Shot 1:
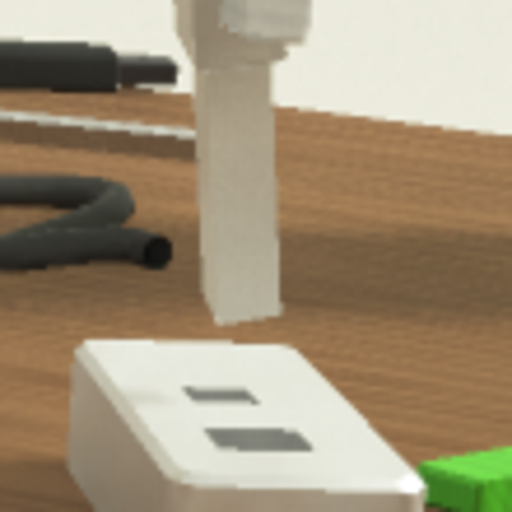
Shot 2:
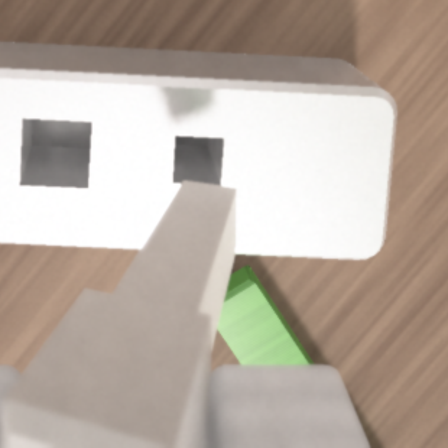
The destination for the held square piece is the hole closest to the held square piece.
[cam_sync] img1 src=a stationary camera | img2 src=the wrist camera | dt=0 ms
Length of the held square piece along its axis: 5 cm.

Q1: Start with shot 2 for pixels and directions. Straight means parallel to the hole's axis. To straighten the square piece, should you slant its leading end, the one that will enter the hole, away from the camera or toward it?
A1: toward
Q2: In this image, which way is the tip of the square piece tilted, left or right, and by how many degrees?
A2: Right, 14 degrees
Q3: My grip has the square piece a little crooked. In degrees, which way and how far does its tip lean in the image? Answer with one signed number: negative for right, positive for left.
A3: -14°
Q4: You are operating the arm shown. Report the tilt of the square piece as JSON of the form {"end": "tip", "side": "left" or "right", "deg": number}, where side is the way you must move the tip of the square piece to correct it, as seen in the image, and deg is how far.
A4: {"end": "tip", "side": "left", "deg": 14}
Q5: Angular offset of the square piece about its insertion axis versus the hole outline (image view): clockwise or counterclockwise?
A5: counterclockwise
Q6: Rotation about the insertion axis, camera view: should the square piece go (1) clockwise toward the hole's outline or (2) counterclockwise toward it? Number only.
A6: 1
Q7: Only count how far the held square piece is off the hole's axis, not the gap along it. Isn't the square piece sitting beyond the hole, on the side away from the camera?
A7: Yes
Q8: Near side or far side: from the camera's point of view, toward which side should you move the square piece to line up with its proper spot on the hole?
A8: Near side
